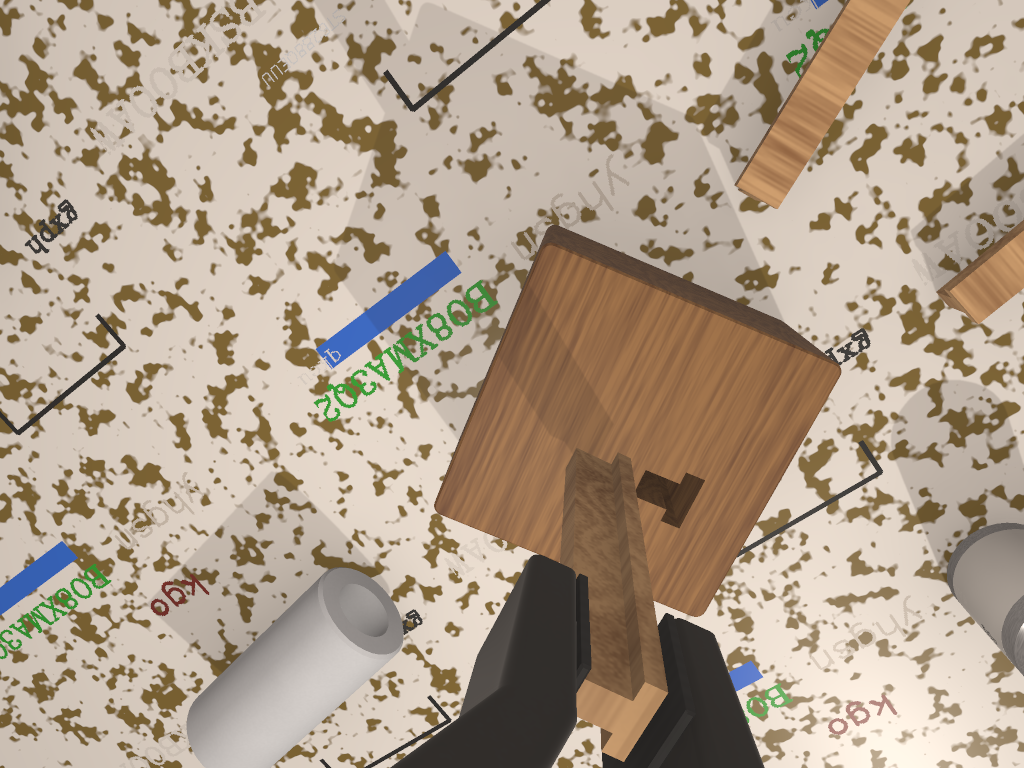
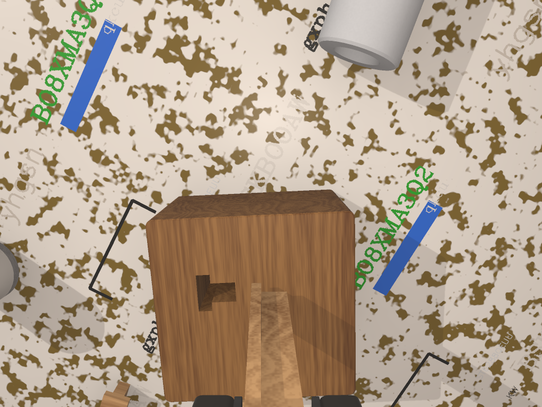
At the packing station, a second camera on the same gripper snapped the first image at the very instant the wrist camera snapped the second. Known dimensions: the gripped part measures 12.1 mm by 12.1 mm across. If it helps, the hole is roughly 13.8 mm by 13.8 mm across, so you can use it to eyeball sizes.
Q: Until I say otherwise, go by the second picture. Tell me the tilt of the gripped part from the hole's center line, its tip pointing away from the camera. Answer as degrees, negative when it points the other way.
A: 0

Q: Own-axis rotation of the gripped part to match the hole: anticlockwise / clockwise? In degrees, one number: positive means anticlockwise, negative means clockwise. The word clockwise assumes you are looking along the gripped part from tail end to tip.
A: 3

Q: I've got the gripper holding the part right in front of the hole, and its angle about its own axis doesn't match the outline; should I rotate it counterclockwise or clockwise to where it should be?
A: Rotate it 3° counterclockwise.

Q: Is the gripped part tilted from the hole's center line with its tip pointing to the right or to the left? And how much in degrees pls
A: Left, 1°

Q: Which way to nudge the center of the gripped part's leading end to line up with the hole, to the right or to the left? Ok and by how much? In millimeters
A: Left, 18.6 mm
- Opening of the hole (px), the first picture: (665, 493)
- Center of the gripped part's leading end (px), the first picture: (594, 469)
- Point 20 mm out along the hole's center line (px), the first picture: (677, 534)
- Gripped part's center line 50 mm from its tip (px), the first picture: (598, 583)
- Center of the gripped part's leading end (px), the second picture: (269, 299)
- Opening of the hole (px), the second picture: (216, 292)
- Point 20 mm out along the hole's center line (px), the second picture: (207, 319)
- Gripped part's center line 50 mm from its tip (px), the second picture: (273, 397)
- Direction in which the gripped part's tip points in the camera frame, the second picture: [-0.02, -0.20, 0.98]
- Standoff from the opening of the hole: 5.2 mm
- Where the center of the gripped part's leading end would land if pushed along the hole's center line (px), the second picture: (269, 292)
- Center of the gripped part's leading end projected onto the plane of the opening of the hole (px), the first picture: (594, 460)

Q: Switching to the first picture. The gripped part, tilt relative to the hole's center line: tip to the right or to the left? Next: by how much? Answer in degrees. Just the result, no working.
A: Right, 1°
